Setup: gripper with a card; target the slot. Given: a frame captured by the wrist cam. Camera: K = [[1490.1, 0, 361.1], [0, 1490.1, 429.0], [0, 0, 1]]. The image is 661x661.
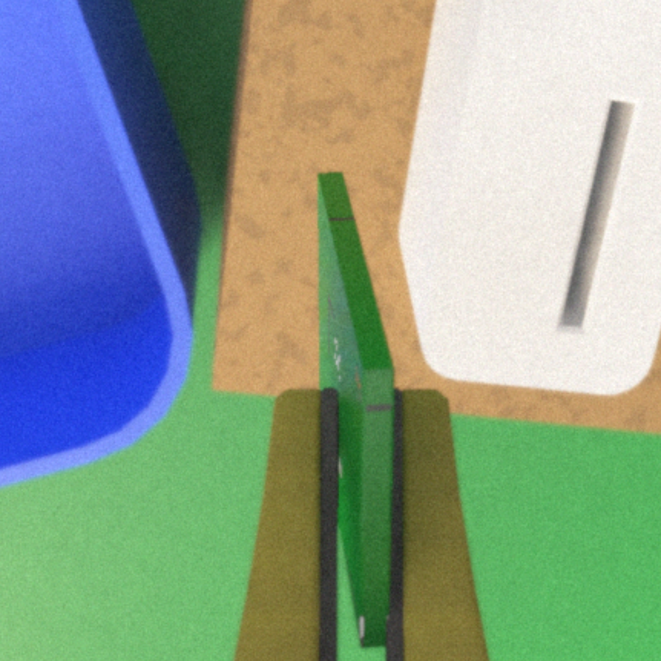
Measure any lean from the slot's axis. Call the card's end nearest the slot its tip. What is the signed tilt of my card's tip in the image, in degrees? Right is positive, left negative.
-2.2°
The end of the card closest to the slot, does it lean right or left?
It leans left.
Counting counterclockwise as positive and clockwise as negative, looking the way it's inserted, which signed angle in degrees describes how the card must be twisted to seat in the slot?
-8.0°
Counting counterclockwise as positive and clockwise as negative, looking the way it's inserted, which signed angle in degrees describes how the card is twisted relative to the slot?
8.0°
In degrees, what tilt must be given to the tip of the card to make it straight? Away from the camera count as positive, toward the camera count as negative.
+4.7°
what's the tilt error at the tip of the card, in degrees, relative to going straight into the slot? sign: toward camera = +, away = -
+4.7°
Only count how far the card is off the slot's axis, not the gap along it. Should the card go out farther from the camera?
Yes
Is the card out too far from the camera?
No
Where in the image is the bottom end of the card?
(330, 299)
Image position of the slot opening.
(597, 220)
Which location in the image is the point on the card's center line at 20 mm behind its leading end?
(356, 424)
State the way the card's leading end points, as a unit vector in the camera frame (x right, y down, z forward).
[-0.12, -0.55, 0.83]
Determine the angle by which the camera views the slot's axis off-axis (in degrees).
24.9
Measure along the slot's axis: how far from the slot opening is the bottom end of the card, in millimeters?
20.5 mm
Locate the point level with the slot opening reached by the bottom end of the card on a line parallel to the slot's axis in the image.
(322, 212)
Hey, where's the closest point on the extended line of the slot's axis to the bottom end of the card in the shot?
(642, 307)
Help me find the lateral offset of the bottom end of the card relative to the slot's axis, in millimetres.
27.6
